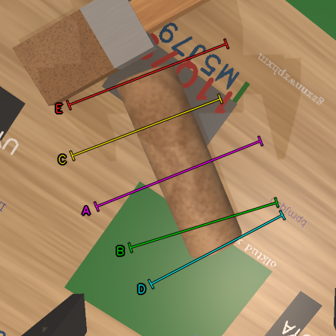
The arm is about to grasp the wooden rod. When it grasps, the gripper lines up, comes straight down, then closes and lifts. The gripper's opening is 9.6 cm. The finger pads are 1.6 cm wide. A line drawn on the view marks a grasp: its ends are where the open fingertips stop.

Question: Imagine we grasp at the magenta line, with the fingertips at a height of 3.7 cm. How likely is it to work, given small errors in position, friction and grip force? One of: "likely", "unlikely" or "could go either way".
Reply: unlikely
